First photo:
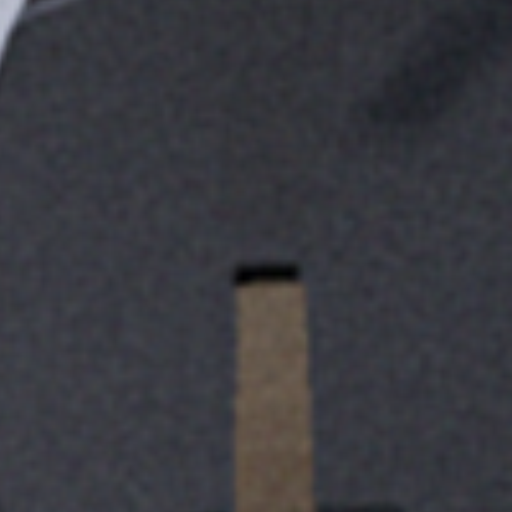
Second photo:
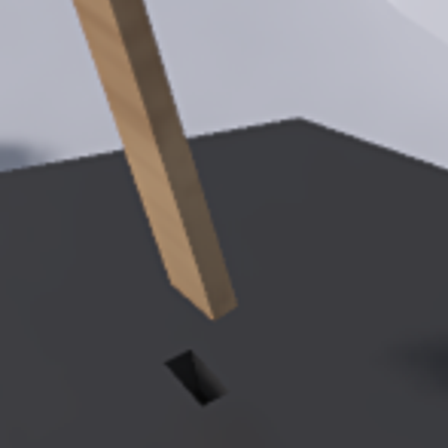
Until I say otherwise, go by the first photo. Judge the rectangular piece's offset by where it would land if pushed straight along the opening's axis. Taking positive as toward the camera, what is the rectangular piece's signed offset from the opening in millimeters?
+3.0 mm
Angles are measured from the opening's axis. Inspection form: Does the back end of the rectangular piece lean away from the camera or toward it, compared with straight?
The back end leans 4.5° away from the camera.
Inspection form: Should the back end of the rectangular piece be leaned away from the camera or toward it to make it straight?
The back end should be leaned 4.5° toward the camera.
